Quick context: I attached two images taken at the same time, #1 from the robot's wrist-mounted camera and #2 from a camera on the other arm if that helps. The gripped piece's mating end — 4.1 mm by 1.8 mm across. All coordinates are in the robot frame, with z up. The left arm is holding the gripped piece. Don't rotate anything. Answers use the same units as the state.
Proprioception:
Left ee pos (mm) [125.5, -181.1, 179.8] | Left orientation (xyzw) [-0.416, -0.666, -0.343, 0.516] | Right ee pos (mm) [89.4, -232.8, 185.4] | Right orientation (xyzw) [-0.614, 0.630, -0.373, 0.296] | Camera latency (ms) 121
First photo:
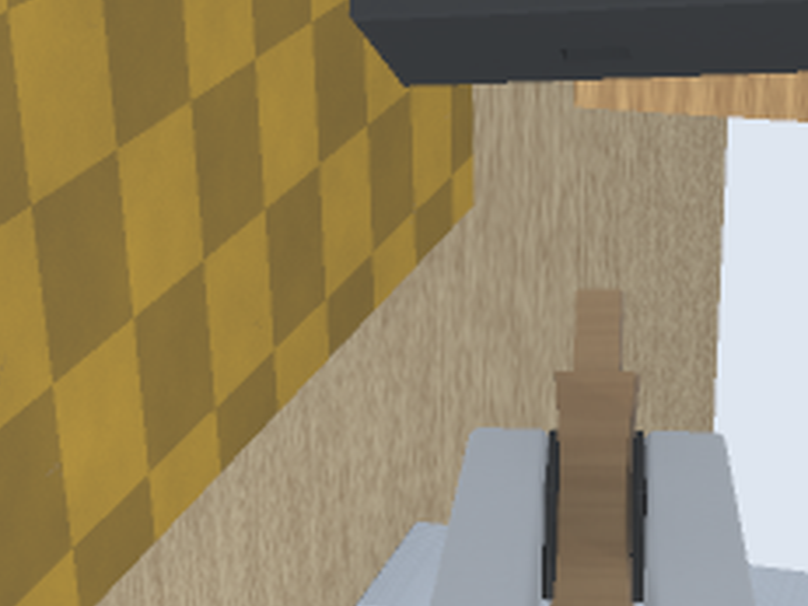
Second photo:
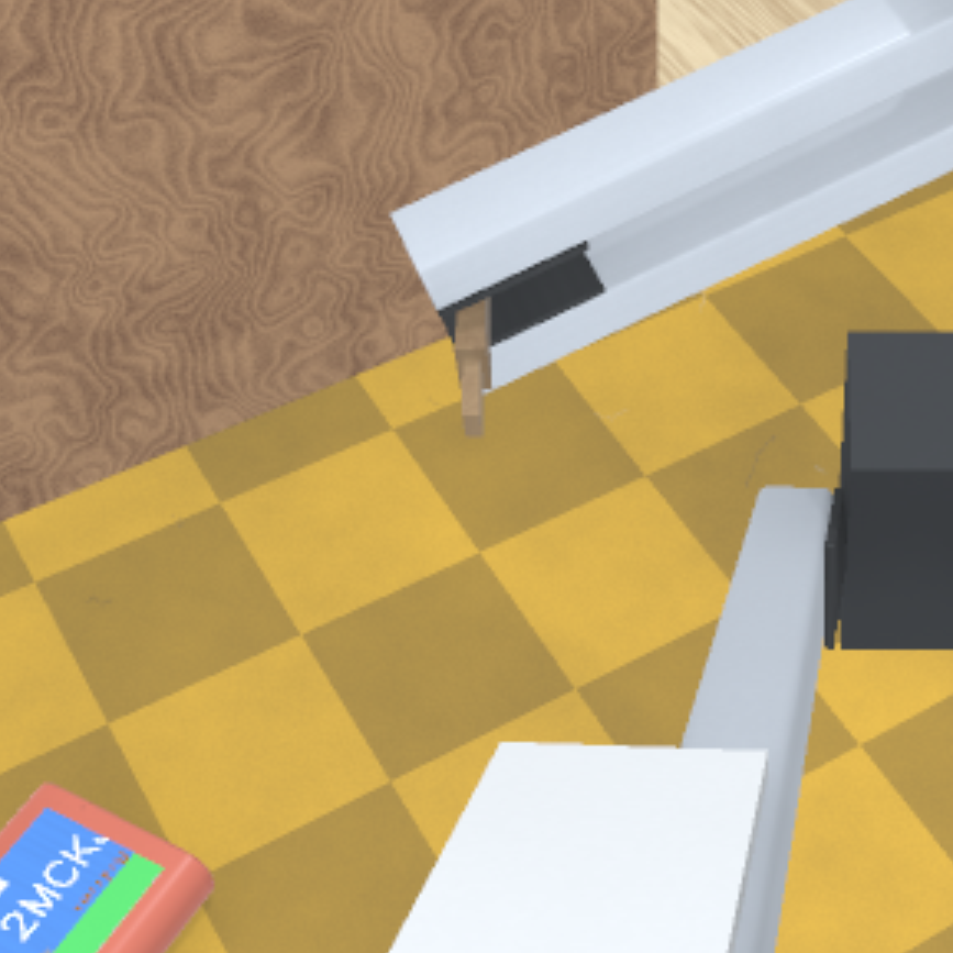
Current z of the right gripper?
185.4 mm
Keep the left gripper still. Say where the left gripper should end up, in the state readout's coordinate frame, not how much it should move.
[125.5, -181.1, 179.8]
